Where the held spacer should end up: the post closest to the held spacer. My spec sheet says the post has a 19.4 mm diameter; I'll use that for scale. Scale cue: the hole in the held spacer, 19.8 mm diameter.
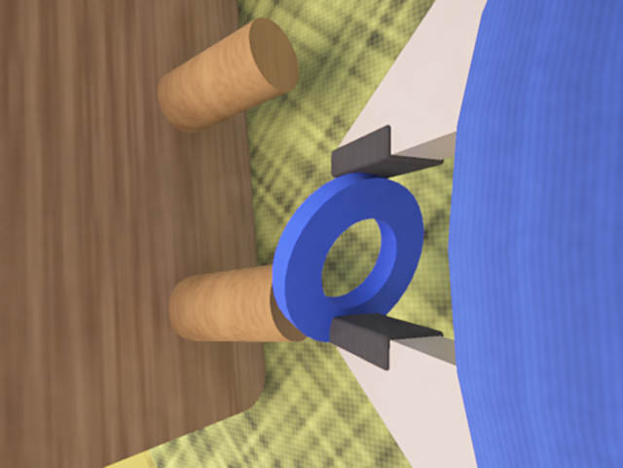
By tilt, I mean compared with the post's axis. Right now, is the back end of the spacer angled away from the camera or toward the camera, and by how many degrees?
Toward the camera, 17.1 degrees
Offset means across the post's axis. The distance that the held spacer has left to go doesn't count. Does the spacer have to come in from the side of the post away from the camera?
No
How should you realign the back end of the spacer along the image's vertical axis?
Tilt it up
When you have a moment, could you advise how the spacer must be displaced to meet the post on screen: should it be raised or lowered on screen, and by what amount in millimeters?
Lowered, 9 mm
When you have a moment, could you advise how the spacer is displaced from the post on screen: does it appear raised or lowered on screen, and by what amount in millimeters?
Raised, 9 mm
